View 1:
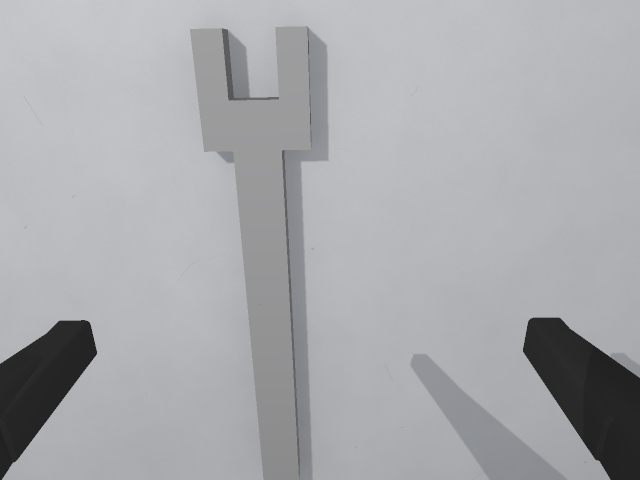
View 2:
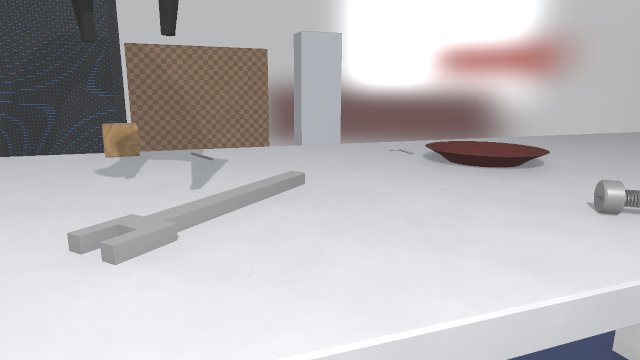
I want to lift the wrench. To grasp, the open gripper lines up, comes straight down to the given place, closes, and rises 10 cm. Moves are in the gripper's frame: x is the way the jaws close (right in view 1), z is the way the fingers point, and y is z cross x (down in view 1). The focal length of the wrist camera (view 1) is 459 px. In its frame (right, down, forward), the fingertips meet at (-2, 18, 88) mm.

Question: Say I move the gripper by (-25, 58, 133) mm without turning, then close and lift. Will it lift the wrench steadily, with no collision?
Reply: Yes.

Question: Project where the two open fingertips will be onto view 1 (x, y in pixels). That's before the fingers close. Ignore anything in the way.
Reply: (188, 284) and (349, 283)
